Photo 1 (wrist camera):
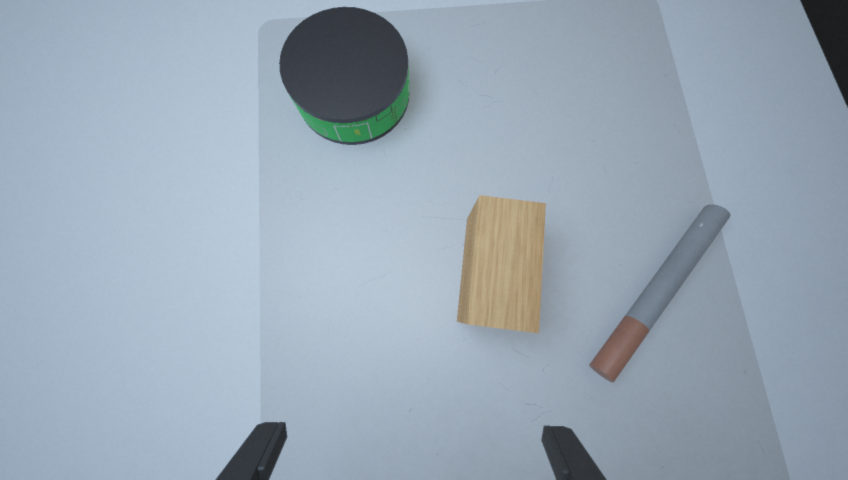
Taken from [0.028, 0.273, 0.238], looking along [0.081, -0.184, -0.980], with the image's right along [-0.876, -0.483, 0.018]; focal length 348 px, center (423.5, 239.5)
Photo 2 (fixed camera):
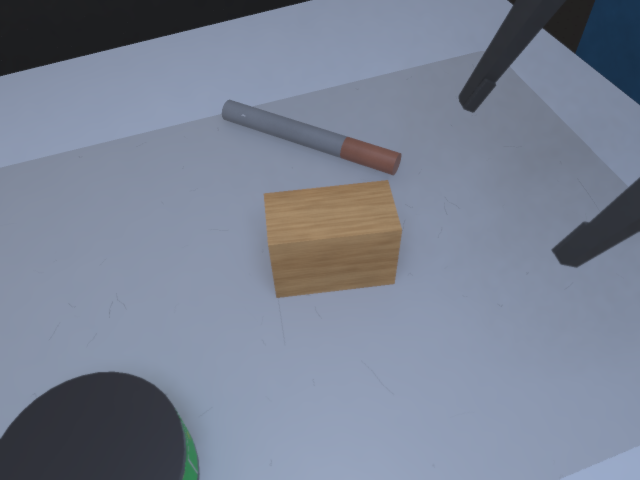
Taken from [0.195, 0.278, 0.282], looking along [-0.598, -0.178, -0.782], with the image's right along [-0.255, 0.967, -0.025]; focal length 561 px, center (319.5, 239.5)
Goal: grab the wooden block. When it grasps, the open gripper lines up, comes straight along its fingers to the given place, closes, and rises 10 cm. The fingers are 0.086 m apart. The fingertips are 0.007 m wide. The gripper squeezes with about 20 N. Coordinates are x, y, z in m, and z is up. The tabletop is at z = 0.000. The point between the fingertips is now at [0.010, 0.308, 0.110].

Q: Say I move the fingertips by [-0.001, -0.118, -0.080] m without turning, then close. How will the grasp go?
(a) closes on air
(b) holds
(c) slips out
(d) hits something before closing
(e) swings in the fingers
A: b
